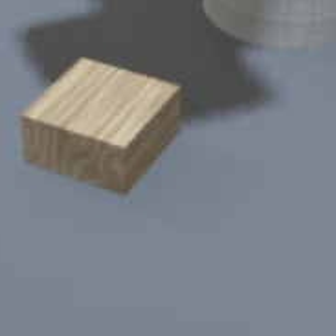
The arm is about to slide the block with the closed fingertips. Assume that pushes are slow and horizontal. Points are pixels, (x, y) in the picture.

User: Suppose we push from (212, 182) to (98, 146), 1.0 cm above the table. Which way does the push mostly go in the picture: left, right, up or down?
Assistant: left

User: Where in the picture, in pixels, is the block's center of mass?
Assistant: (102, 124)

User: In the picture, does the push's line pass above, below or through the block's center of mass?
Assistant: Below it

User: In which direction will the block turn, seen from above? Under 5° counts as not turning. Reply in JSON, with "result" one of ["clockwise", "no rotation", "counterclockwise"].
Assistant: {"result": "clockwise"}
